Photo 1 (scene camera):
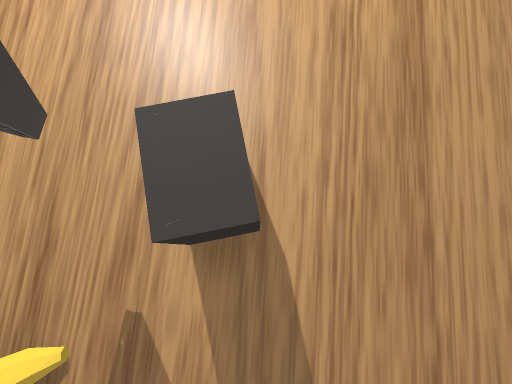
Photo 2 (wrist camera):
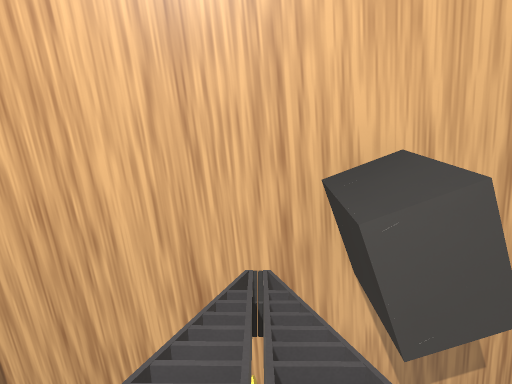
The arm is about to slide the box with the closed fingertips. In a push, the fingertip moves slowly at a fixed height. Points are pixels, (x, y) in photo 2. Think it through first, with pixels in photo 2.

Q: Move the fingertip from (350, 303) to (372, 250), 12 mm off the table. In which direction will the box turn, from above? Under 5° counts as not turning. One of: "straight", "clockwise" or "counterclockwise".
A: Center of mass: (403, 238)
The line of the push goes through the center of mass.
That leaves almost no lever to turn it.
Answer: straight
